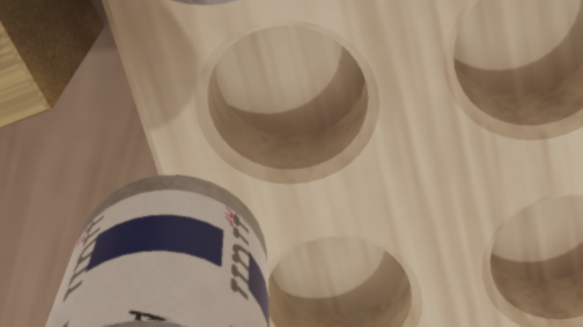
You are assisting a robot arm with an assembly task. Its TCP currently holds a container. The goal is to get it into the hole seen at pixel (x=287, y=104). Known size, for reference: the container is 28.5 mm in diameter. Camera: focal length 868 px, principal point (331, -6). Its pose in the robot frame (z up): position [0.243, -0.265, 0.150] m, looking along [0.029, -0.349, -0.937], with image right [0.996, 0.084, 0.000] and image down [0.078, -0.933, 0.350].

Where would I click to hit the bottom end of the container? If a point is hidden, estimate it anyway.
(173, 254)
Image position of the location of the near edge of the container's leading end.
(185, 181)
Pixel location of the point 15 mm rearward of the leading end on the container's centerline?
(163, 313)
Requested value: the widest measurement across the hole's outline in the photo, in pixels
163 px
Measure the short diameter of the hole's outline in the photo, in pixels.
144 px
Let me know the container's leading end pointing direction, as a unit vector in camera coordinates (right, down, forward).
[-0.09, -0.25, 0.96]
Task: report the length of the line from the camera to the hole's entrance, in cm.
16.1 cm
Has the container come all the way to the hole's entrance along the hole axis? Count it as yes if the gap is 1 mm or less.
No
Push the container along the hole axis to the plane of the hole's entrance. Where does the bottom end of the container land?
(203, 145)
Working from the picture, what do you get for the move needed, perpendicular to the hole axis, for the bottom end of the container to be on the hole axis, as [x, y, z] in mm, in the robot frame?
[15.2, 9.8, 0.0]
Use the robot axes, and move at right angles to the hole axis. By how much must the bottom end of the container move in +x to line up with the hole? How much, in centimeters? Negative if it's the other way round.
1.5
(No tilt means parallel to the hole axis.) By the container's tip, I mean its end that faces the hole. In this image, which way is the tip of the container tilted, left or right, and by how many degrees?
Left, 4 degrees
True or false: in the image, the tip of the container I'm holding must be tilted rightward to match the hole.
True
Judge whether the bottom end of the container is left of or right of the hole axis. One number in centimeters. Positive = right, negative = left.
-1.4
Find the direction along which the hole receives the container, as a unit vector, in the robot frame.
[0.00, 0.00, -1.00]
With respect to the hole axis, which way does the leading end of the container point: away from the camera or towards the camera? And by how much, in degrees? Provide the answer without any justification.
Away, 7 degrees
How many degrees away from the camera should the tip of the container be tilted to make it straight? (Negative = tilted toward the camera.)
-7°
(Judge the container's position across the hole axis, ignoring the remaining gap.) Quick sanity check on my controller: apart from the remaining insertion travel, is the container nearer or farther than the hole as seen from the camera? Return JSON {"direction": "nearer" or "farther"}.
{"direction": "farther"}
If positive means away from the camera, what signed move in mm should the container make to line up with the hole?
-11 mm
